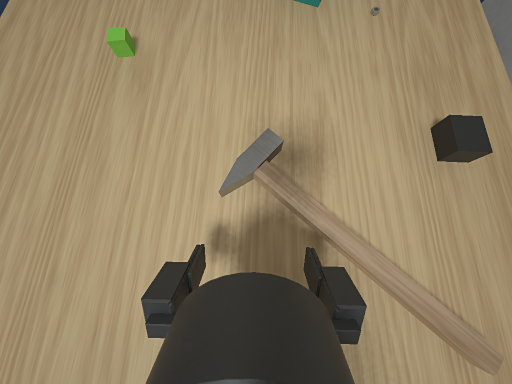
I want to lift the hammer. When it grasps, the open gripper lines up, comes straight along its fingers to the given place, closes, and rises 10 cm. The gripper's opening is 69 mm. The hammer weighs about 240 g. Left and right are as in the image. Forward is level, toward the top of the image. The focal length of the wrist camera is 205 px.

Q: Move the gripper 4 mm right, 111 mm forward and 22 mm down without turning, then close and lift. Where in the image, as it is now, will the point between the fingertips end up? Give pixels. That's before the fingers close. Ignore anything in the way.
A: [259, 133]

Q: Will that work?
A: No

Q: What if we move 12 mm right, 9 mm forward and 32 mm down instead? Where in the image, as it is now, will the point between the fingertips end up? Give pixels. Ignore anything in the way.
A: [268, 245]

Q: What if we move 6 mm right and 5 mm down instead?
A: [263, 256]

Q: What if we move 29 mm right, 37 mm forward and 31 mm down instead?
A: [288, 212]

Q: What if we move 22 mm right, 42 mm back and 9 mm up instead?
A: [292, 330]

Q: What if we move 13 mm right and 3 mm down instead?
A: [272, 256]

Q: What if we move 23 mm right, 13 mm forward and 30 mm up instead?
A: [294, 235]

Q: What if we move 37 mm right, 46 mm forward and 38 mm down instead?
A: [294, 204]

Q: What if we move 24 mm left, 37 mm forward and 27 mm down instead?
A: [227, 211]
